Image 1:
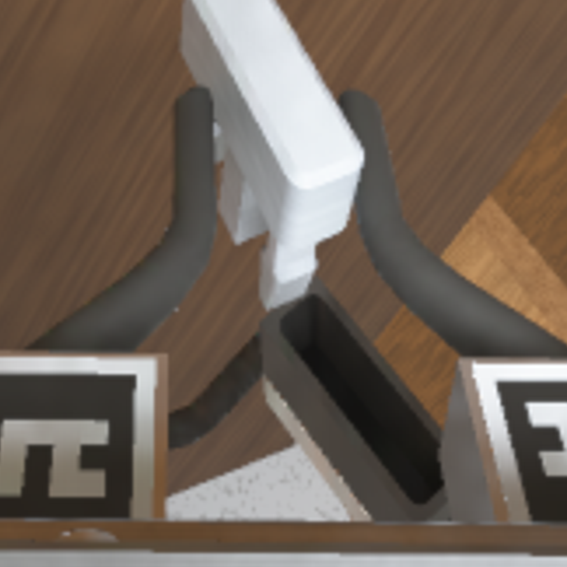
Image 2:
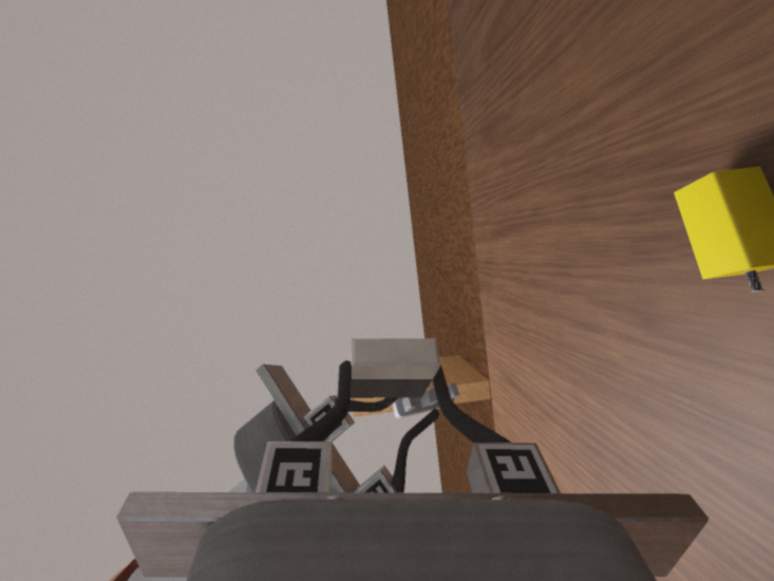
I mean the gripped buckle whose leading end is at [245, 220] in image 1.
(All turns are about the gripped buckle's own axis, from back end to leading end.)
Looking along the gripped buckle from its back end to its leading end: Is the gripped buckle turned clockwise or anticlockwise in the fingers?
anticlockwise
